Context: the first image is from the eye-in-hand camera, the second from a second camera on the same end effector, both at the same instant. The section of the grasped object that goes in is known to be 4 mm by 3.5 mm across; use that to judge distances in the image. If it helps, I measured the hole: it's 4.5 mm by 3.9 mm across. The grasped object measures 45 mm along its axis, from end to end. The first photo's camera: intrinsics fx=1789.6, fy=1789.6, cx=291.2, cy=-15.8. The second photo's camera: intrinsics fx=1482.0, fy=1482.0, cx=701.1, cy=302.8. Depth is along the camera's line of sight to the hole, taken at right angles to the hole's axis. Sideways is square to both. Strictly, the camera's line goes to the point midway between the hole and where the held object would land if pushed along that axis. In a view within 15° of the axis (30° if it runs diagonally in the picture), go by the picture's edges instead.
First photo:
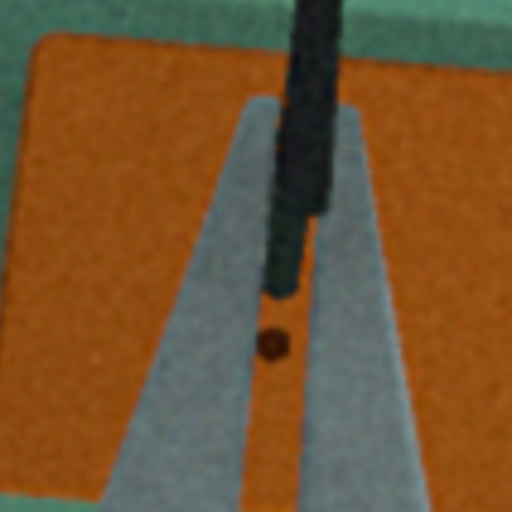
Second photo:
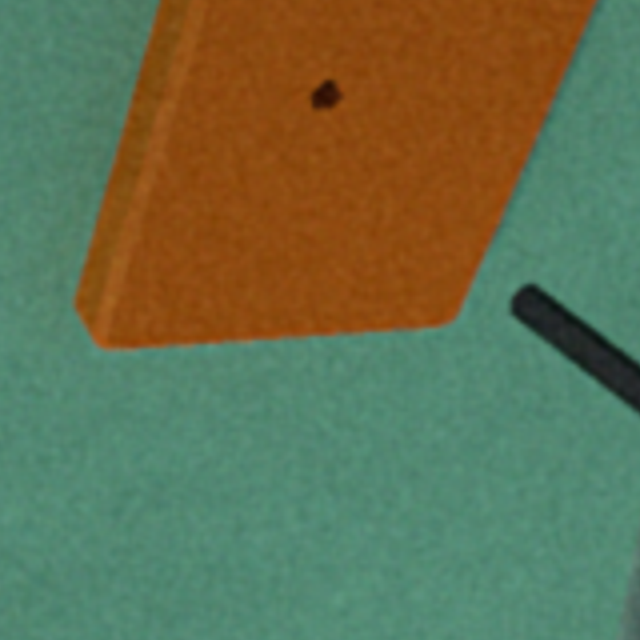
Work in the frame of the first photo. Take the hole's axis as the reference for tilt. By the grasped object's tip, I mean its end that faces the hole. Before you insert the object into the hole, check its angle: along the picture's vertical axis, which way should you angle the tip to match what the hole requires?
Up
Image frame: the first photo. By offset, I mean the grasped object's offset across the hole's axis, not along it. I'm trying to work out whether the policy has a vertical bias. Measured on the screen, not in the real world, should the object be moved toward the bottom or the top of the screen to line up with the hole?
Bottom
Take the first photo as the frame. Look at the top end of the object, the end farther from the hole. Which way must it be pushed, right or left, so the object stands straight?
Left
